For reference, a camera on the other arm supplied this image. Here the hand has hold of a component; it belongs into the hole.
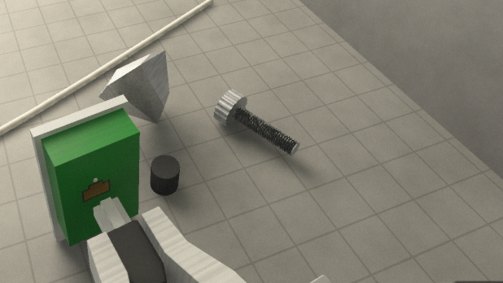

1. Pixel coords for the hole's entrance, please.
(96, 190)
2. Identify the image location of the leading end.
(105, 205)
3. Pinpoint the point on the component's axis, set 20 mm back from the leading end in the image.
(126, 243)
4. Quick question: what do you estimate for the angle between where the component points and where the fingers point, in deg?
0°
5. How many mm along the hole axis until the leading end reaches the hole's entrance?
9.4 mm
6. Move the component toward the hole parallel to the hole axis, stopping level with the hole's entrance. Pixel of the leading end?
(96, 189)
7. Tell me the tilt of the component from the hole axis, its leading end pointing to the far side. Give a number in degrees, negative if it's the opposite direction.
0
